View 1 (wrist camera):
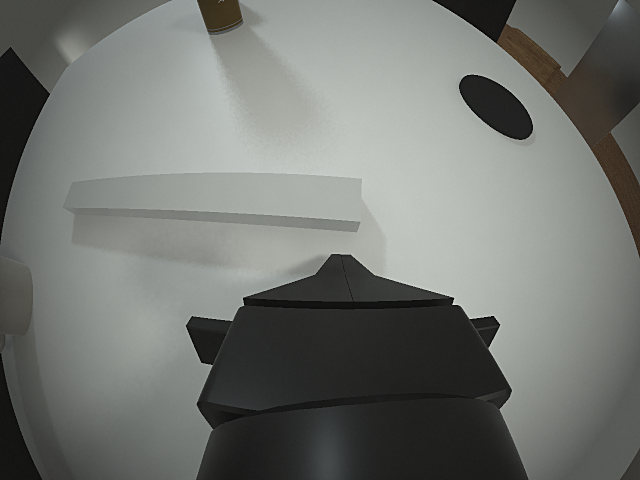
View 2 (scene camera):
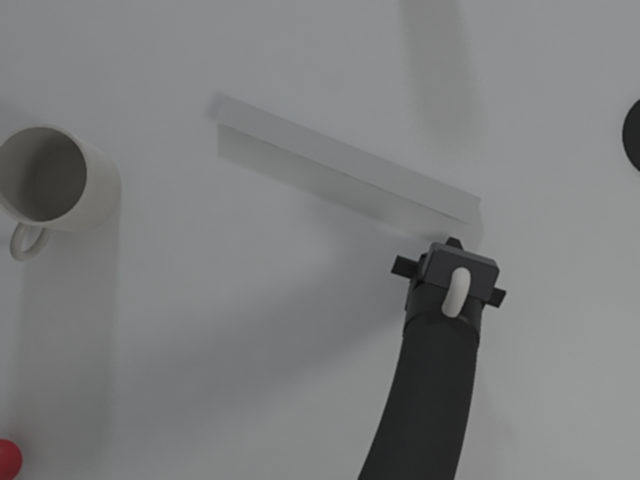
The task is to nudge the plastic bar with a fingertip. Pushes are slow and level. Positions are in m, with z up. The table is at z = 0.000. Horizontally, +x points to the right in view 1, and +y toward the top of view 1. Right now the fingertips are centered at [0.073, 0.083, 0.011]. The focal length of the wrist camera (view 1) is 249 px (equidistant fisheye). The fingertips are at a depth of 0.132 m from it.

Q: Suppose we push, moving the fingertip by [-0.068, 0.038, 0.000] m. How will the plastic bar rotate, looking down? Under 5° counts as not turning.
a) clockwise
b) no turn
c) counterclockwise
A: c

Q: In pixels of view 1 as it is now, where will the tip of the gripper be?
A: [227, 198]

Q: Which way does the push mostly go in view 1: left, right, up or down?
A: left

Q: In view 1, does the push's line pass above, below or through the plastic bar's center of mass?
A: Above it
